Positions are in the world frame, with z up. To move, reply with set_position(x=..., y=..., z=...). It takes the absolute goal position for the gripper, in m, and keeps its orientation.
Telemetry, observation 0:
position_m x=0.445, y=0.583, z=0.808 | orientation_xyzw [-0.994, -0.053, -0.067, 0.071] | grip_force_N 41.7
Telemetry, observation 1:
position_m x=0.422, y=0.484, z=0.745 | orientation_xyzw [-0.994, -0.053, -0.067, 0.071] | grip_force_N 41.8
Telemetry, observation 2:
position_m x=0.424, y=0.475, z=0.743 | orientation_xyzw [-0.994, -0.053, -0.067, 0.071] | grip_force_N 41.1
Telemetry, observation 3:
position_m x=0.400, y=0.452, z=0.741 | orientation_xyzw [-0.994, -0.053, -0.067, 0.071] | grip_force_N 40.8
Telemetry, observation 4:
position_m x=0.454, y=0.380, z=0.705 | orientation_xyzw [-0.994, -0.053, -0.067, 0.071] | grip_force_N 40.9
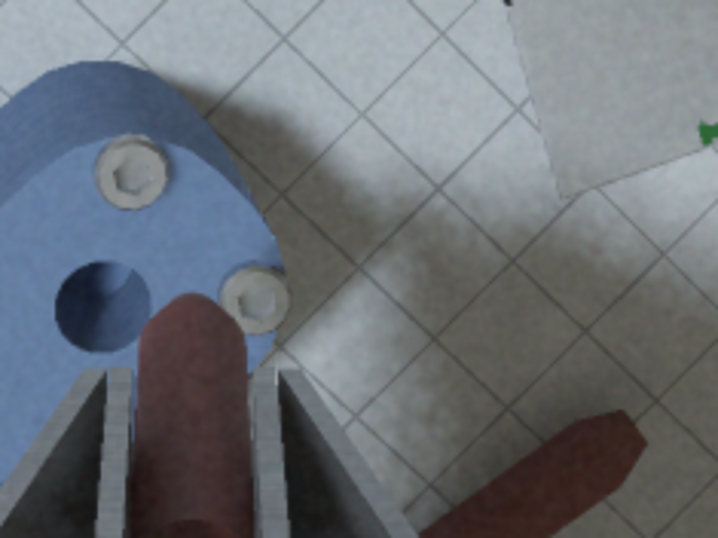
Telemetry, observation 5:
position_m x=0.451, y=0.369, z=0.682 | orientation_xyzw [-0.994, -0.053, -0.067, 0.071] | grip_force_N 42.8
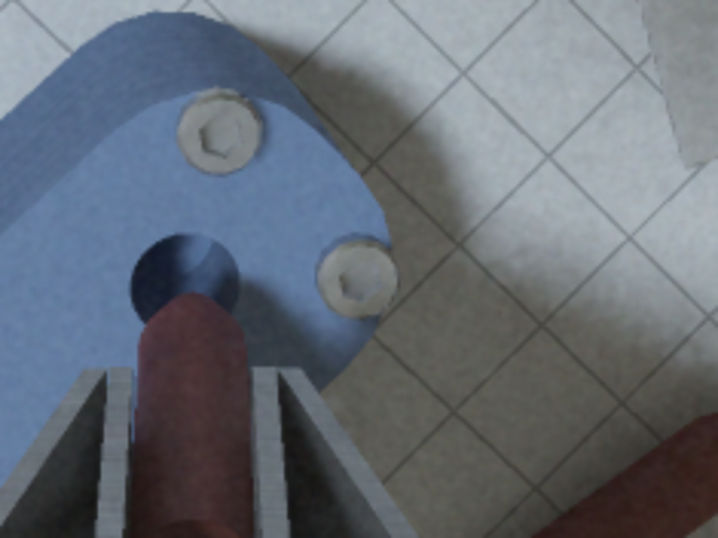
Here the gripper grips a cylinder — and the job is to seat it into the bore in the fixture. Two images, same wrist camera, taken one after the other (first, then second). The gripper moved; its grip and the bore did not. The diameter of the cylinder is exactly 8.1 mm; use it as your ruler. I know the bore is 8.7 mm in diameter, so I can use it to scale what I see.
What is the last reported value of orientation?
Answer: [-0.994, -0.053, -0.067, 0.071]
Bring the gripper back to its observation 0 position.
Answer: set_position(x=0.445, y=0.583, z=0.808)
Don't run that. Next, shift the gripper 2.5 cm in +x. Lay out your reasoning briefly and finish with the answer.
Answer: Now at x=0.451, y=0.369, z=0.682
Move by x=0.025, y=0.000, z=0.000
x: 0.451 + 0.025 = 0.476
y: 0.369 + 0.000 = 0.369
z: 0.682 + 0.000 = 0.682
=> set_position(x=0.476, y=0.369, z=0.682)
